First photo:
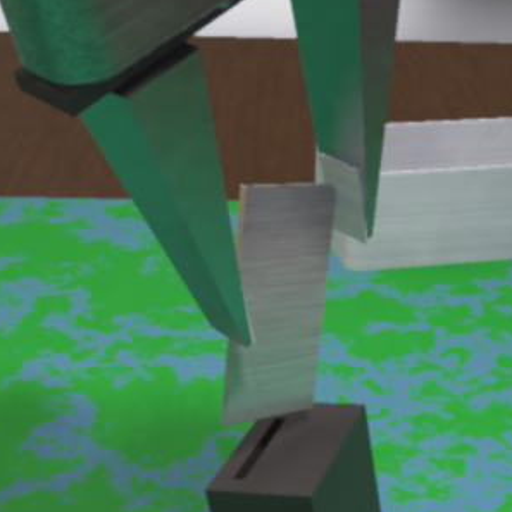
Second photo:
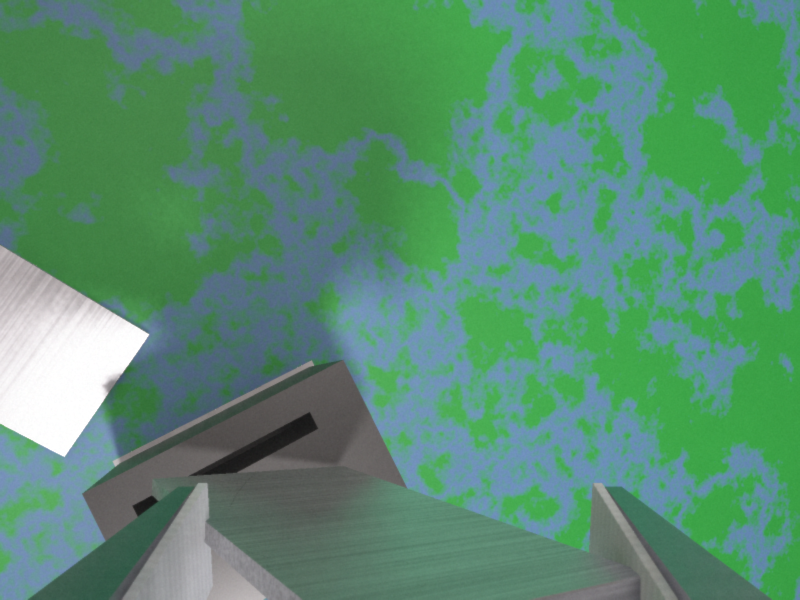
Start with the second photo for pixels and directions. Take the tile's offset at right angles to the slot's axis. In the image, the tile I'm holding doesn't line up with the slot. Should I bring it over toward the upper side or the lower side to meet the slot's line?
upper
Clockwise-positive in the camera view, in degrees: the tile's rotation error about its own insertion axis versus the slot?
28°
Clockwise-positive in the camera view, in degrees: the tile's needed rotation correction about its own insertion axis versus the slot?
-28°
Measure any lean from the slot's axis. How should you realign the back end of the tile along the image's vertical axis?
Tilt it up
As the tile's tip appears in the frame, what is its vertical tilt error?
Tip tilted up
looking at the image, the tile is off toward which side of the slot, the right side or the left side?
the right side
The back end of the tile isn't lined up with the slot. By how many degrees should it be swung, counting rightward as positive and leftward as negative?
-17°
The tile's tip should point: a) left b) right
b
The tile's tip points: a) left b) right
a
